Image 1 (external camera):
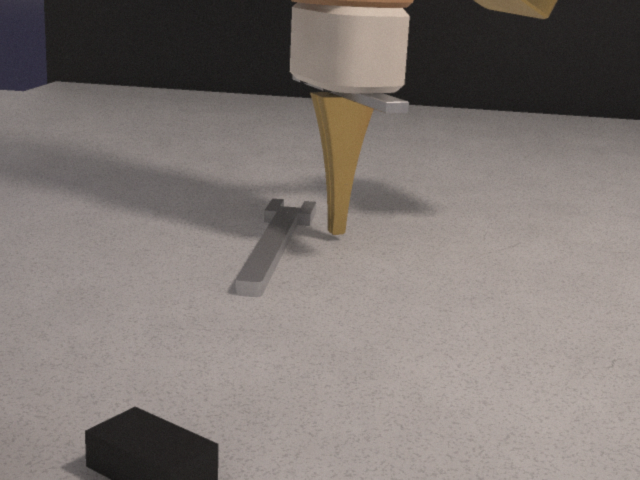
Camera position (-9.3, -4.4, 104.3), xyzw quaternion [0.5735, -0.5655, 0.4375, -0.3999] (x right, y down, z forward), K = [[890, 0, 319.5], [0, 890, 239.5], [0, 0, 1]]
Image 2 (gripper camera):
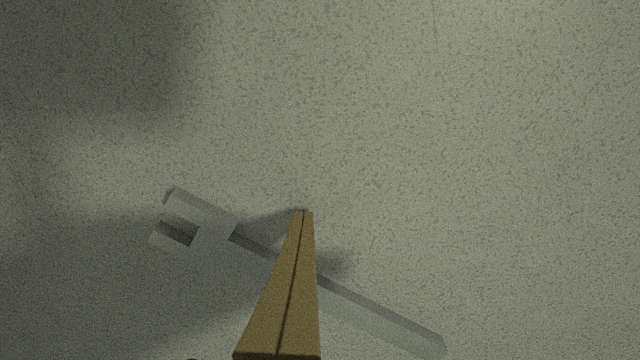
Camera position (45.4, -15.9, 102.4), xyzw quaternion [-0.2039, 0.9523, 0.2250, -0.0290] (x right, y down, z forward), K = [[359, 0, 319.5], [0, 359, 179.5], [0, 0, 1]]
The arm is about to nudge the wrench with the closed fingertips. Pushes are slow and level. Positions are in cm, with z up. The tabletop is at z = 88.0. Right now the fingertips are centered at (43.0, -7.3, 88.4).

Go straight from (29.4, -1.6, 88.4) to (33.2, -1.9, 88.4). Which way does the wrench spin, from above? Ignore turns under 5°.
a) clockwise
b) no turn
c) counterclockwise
b
